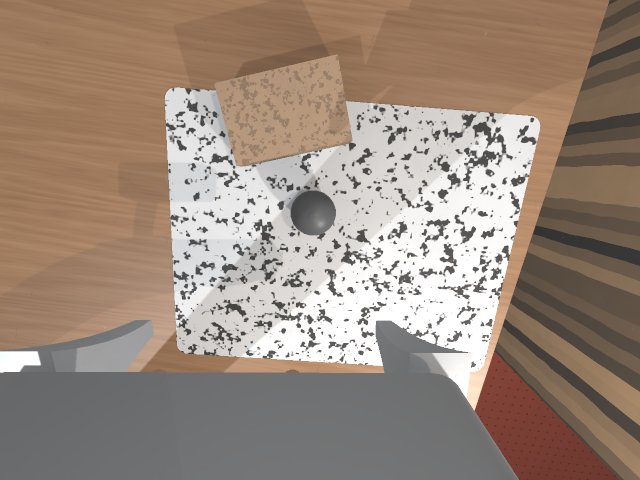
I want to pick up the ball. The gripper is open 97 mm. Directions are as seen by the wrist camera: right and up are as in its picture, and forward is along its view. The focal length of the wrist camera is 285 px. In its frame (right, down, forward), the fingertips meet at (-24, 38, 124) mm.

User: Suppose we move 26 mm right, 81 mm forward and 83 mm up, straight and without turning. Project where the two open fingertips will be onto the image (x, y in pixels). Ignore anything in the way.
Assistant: (254, 177) and (389, 178)

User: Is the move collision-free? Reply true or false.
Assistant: true

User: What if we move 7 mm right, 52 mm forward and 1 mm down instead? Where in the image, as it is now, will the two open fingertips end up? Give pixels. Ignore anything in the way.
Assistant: (213, 302) and (369, 302)

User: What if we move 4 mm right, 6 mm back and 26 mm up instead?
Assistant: (153, 267) and (387, 268)
